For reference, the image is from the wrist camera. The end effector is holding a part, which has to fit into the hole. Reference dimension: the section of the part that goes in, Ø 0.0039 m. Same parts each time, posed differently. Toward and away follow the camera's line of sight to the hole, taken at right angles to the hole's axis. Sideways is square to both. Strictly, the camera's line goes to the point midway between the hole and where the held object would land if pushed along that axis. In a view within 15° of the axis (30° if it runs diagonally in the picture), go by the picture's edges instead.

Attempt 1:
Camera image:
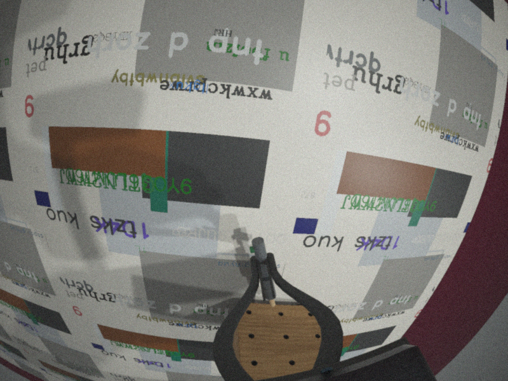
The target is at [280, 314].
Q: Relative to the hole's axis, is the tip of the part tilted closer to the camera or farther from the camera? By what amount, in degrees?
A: 14° farther
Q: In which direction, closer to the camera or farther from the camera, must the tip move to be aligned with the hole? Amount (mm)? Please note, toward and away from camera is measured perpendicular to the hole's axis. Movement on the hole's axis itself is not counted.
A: 5.8 mm farther

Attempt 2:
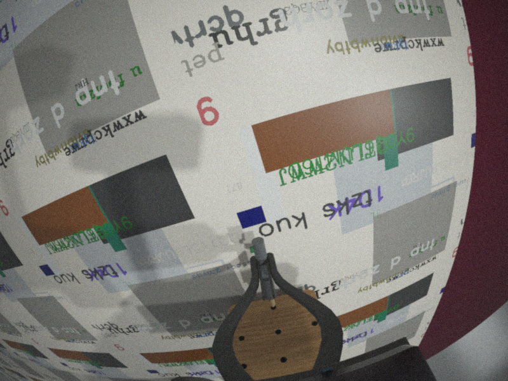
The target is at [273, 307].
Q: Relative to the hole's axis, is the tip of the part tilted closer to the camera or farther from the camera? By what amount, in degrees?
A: 0°
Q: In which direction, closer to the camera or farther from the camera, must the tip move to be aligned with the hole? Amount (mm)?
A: 0.0 mm

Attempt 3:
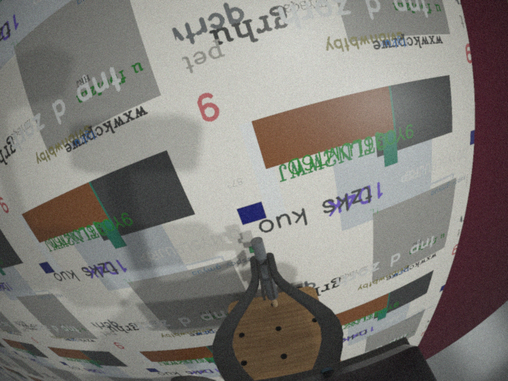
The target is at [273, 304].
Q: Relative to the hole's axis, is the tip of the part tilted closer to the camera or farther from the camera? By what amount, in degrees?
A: 1° closer
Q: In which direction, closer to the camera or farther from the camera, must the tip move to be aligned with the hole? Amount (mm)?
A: 2.6 mm farther

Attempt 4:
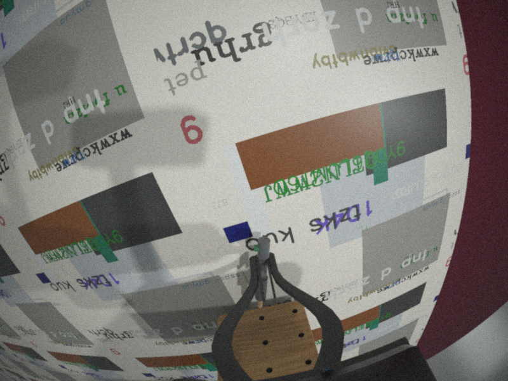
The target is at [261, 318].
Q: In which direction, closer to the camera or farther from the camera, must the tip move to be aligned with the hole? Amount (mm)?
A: 3.2 mm closer

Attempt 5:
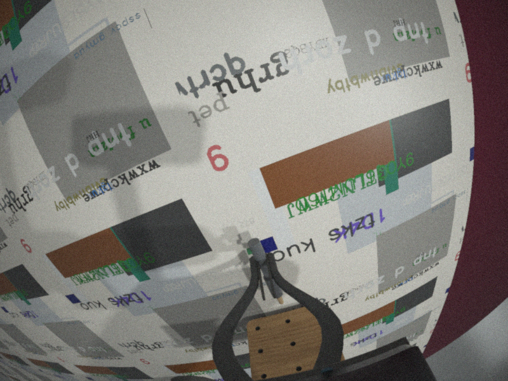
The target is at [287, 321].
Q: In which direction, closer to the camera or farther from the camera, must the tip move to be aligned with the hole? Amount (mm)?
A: 1.1 mm farther

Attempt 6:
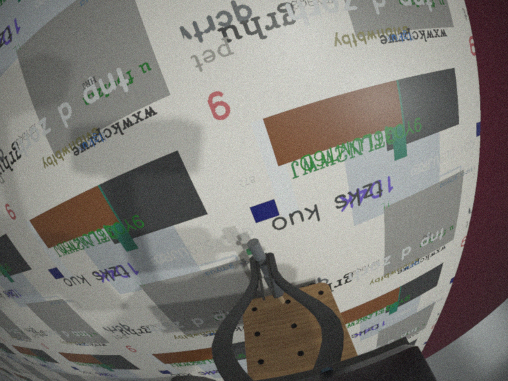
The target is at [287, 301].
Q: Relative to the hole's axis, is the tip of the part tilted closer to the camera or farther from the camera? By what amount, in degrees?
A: 1° farther
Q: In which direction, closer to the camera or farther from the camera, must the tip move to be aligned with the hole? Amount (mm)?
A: 0.5 mm farther

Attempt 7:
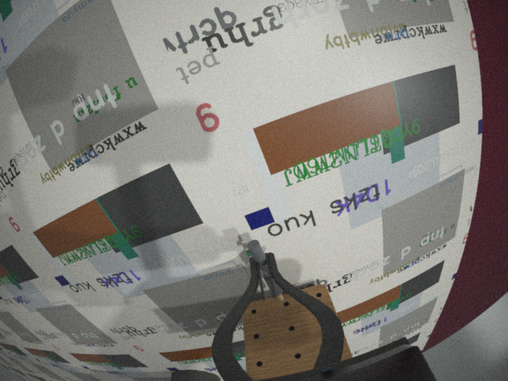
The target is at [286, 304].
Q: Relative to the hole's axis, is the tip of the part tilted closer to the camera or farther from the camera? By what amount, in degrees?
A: 2° farther
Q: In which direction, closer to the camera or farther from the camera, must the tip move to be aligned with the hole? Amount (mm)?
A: 1.9 mm closer
